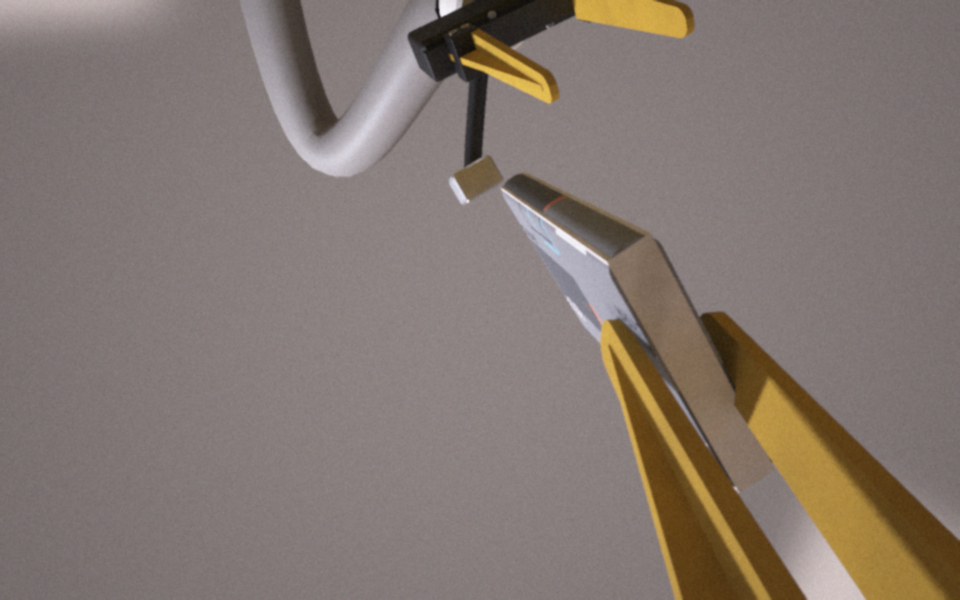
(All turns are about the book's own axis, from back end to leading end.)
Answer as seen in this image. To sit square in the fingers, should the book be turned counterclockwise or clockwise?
clockwise
